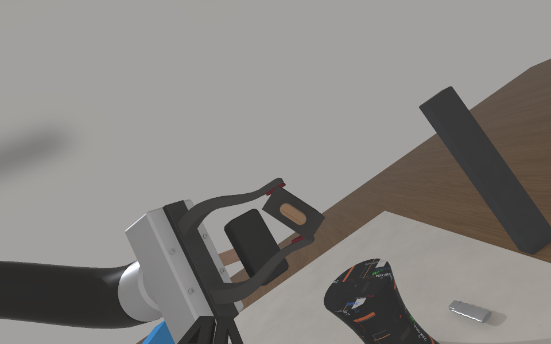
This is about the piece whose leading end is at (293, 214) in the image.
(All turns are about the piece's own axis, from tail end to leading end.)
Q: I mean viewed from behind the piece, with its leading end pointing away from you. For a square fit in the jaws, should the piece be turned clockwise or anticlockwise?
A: Anticlockwise
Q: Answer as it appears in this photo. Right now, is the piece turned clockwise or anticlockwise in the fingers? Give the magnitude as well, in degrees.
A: 28.1° anticlockwise
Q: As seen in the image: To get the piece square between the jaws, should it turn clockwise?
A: Yes
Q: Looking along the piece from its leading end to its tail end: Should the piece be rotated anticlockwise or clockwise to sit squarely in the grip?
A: Clockwise
